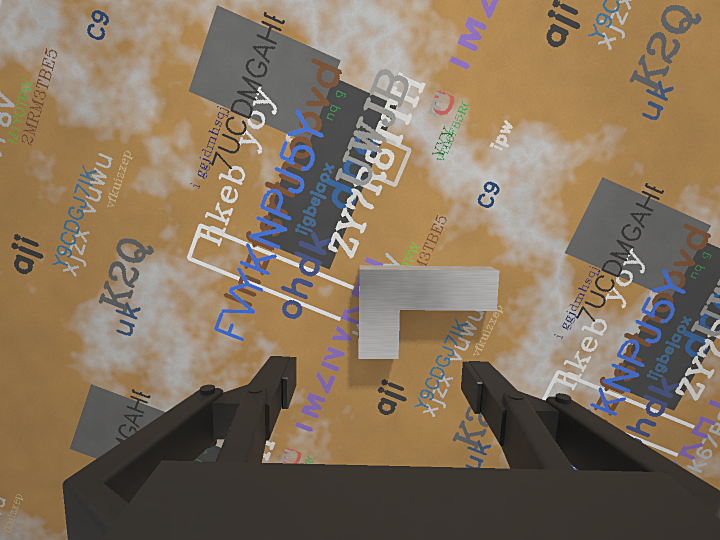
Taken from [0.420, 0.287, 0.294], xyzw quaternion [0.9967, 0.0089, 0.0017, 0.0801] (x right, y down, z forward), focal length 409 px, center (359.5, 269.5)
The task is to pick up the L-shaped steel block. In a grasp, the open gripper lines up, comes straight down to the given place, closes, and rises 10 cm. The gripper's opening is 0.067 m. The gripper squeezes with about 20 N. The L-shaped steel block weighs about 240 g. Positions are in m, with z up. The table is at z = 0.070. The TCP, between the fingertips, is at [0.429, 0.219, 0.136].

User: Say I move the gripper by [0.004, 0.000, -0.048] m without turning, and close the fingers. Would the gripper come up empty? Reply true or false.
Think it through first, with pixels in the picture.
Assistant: Open fingertips: [317, 334] and [445, 337]
Their height above the table: 0.018 m
Way in: clear.
Between the pads: nothing. They close 0.004 m short of it.
Answer: true
